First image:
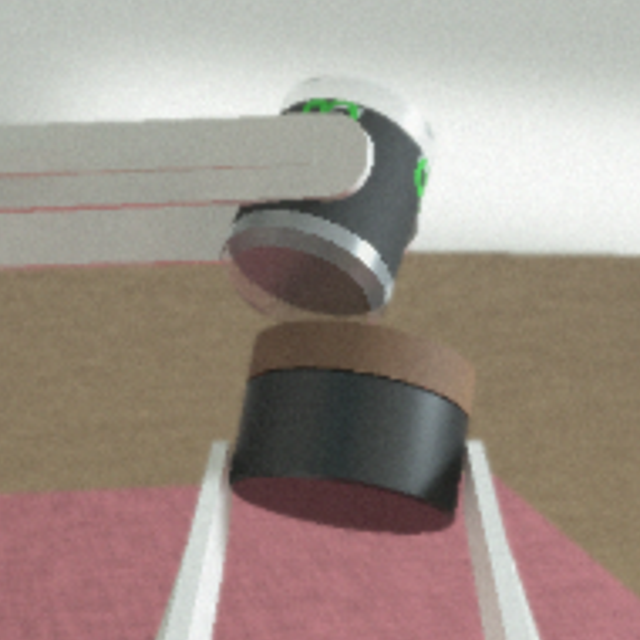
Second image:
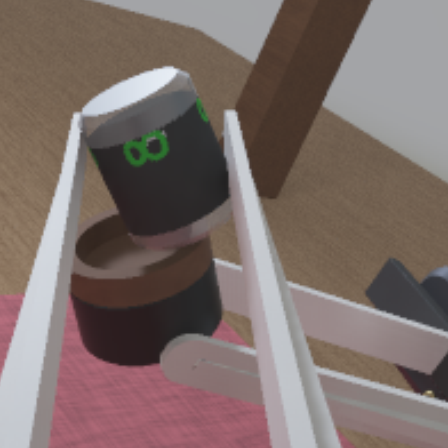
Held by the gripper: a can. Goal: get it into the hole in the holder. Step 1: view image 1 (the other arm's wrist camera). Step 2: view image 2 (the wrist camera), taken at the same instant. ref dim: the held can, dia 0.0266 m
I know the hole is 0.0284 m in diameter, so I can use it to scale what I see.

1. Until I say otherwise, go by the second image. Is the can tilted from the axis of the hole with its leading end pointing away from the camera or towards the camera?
towards
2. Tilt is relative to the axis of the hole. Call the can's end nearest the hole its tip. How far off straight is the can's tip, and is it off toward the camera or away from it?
6°, toward the camera
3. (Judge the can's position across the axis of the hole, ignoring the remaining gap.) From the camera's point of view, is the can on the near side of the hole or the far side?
The near side.
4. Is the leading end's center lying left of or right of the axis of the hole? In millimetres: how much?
right, 13.4 mm
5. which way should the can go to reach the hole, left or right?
left
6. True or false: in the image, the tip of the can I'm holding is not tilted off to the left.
True
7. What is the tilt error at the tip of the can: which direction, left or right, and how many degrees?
Right, 13°
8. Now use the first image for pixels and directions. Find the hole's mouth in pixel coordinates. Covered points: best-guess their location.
(364, 361)
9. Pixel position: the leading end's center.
(299, 292)
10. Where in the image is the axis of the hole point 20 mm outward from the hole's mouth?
(383, 245)
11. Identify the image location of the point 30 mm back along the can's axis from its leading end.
(354, 142)
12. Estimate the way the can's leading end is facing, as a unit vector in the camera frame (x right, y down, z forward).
[-0.29, 0.85, -0.44]
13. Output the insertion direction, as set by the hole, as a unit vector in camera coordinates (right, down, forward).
[-0.16, 0.95, -0.27]
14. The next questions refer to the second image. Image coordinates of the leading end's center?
(189, 222)
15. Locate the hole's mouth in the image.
(133, 237)
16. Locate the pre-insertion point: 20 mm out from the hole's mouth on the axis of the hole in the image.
(116, 161)
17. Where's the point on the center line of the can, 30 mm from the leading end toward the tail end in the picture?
(135, 105)
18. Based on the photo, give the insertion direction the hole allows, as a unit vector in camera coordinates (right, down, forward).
[0.18, 0.92, 0.34]
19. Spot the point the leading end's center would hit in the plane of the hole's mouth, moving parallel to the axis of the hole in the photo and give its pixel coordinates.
(193, 243)
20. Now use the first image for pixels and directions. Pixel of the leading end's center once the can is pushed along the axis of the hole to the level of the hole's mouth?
(293, 326)
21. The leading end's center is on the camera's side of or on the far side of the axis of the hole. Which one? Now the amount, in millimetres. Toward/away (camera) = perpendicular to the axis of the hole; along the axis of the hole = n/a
camera's side, 10.9 mm
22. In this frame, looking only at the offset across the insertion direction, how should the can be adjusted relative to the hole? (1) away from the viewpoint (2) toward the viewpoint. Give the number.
1
